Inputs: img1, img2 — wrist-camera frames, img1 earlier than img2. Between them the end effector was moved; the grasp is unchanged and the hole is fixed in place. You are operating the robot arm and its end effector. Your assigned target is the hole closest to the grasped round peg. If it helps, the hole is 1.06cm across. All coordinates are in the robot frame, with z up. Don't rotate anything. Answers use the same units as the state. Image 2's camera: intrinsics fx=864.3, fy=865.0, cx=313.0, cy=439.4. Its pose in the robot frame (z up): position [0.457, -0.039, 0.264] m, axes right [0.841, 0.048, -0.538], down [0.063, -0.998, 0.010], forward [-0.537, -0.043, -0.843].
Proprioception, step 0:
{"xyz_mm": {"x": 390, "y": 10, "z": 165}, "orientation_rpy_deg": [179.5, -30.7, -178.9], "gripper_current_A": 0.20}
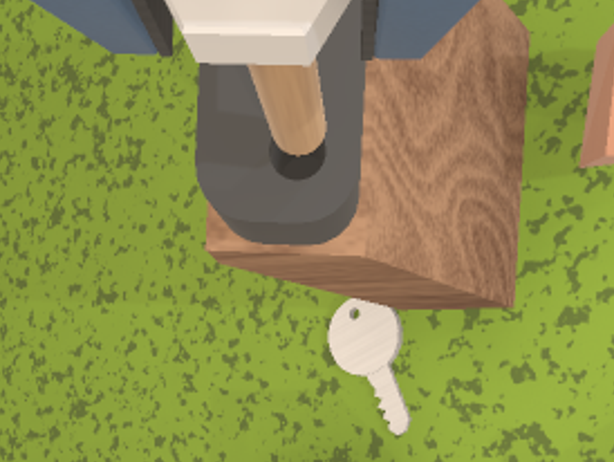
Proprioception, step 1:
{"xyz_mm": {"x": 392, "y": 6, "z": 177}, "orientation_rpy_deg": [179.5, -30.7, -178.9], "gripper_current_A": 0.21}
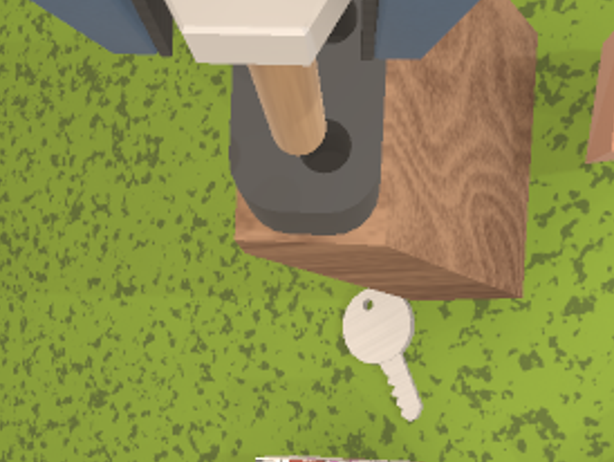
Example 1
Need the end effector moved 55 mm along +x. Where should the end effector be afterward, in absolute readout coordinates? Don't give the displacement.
{"x": 447, "y": 6, "z": 177}
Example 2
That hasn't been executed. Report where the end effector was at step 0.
{"x": 390, "y": 10, "z": 165}
